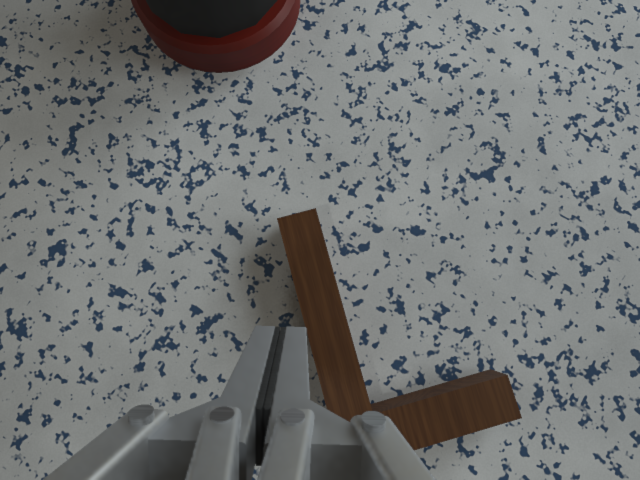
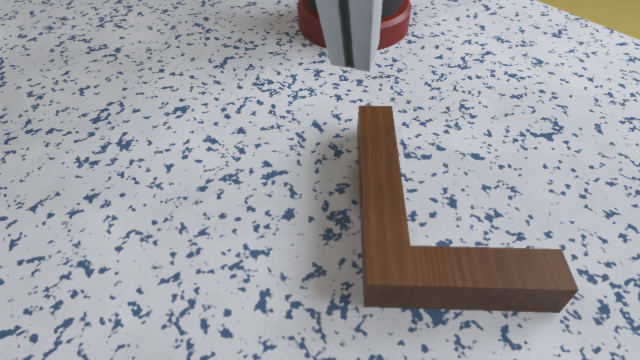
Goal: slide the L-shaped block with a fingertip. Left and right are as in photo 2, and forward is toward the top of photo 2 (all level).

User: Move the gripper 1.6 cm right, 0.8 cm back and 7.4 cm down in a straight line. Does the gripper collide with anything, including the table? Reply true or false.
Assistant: true
